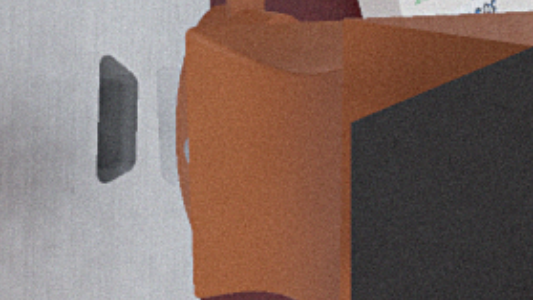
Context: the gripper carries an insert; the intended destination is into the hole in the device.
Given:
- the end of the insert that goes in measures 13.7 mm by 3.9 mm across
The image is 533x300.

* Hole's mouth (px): [118, 120]
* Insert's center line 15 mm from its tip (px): [254, 145]
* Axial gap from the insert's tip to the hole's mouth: 9.2 mm
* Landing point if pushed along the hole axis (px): [120, 123]
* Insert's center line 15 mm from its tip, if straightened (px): [264, 120]

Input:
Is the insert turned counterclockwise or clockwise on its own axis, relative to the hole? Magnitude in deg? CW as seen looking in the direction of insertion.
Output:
13 degrees counterclockwise

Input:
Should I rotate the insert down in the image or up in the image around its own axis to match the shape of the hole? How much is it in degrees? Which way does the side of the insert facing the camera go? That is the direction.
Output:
13 degrees up

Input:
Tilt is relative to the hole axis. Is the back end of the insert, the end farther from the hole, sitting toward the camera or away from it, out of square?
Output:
Toward the camera

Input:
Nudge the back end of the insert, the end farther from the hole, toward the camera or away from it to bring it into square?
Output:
Away from it

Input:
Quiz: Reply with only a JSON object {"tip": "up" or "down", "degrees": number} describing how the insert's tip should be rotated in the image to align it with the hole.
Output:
{"tip": "down", "degrees": 10}

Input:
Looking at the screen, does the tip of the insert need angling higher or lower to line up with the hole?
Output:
Lower
